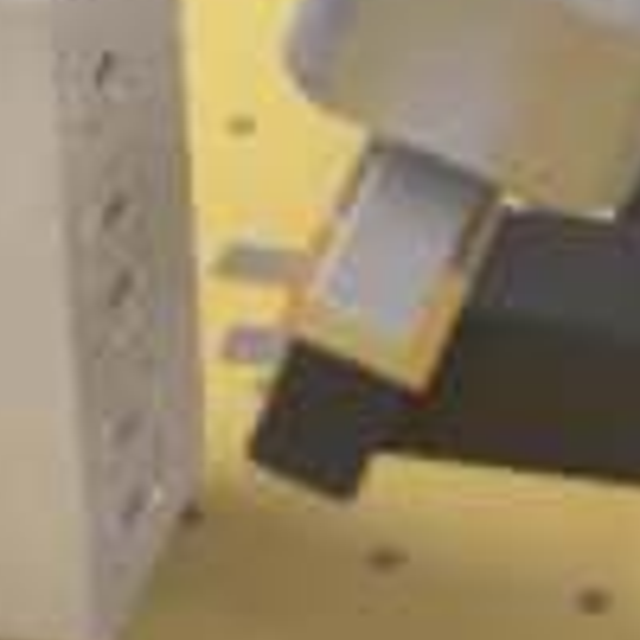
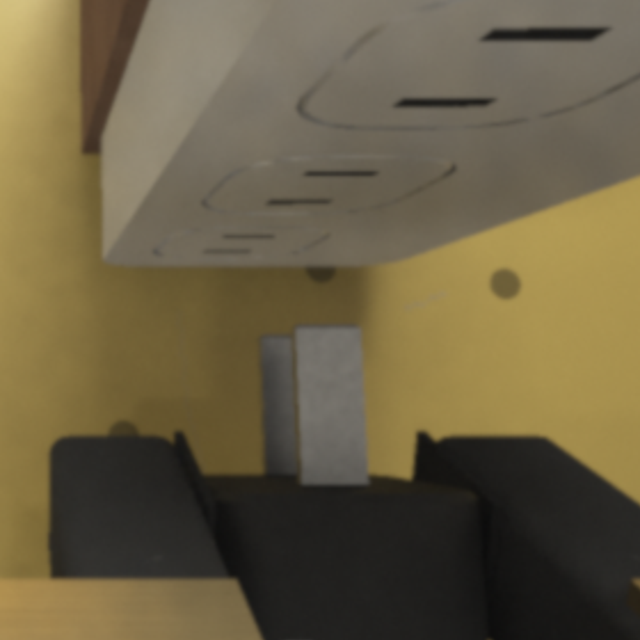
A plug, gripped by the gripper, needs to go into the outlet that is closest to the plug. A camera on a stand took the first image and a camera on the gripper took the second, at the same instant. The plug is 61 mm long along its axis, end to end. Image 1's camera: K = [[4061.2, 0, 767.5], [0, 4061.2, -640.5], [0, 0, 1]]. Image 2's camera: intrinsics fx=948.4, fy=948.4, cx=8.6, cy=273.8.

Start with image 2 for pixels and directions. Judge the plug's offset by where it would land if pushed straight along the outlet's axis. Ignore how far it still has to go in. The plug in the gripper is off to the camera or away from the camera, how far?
Away from the camera, 5 mm.
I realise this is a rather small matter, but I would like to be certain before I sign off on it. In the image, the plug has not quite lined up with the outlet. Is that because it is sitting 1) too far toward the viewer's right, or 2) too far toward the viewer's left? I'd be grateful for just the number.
2
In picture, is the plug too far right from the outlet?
No
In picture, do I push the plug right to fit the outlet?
Yes
